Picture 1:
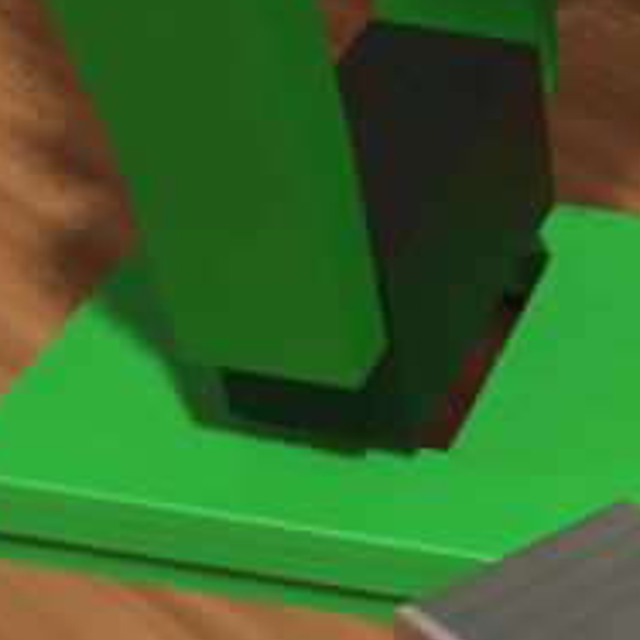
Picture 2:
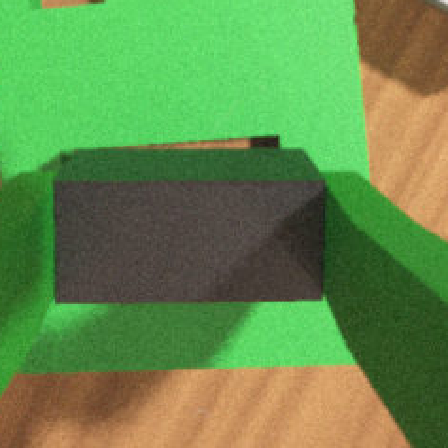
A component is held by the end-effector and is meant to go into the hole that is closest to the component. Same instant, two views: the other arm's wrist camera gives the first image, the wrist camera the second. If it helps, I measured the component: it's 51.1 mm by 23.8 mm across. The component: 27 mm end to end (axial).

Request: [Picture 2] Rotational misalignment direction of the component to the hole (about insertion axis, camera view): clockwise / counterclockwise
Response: clockwise
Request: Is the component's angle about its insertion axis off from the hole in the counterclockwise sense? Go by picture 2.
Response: No.
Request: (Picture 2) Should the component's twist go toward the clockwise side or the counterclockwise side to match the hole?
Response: counterclockwise
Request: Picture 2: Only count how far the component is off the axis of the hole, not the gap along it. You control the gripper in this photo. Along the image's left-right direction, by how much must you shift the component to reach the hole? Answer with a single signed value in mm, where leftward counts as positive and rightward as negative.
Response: +5.9 mm
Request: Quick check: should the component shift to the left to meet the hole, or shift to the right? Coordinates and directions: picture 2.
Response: It should shift to the left.
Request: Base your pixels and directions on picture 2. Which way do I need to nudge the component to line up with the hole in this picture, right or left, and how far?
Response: Left, 5.9 mm
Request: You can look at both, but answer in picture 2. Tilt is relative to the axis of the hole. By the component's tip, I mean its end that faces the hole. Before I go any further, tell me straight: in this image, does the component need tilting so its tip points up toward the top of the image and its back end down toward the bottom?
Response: No
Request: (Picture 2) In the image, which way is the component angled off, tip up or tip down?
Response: Tip up
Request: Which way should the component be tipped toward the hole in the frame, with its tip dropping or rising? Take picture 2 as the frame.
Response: dropping
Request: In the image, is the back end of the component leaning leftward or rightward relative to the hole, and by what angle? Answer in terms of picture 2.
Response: Rightward, 11°
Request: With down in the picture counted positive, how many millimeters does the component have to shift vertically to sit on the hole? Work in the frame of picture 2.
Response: 1.6 mm
